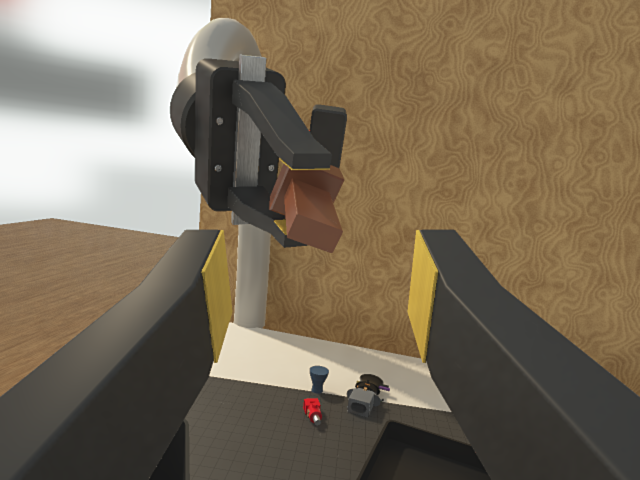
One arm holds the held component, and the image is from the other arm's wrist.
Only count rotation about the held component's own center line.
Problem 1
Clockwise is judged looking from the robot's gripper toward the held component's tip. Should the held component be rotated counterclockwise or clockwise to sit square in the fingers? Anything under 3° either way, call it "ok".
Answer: Clockwise
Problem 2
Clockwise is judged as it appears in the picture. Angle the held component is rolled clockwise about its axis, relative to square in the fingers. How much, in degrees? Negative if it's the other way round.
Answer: 16.3
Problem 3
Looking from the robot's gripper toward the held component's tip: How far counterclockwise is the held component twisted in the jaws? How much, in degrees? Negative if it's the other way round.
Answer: 16.3
